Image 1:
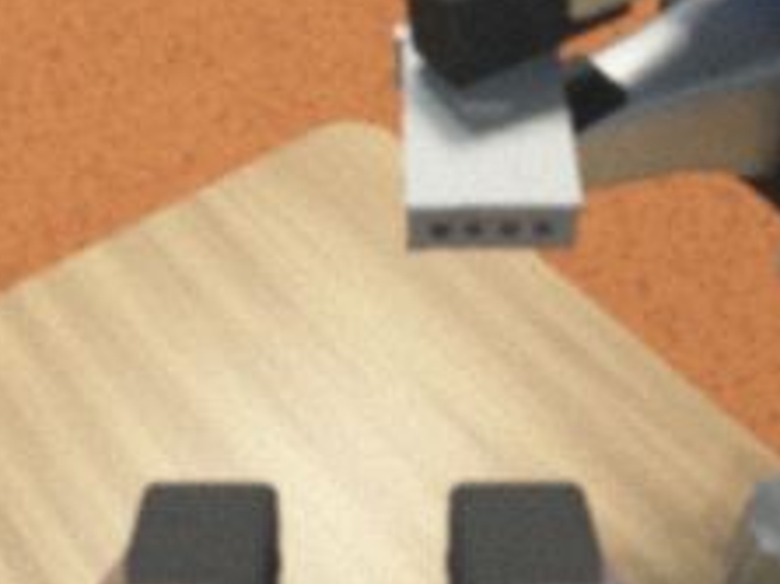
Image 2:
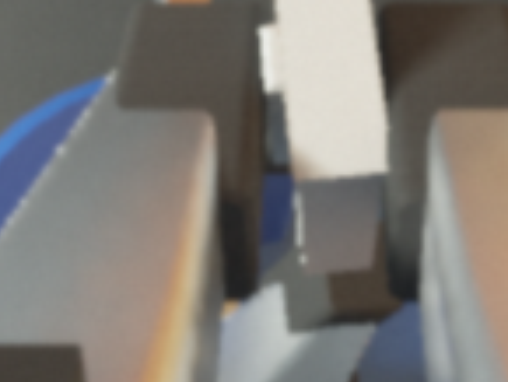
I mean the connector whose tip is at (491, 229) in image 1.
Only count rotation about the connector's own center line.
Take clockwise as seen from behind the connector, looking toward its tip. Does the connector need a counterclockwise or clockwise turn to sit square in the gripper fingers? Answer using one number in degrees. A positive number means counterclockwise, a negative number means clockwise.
-6
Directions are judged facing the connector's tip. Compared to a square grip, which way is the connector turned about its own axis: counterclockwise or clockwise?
Clockwise
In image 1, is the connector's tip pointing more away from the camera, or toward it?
Toward
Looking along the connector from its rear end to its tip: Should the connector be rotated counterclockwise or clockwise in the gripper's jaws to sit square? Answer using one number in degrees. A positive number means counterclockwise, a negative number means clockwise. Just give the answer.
-6
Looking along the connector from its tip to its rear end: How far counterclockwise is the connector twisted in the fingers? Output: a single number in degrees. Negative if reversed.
-6
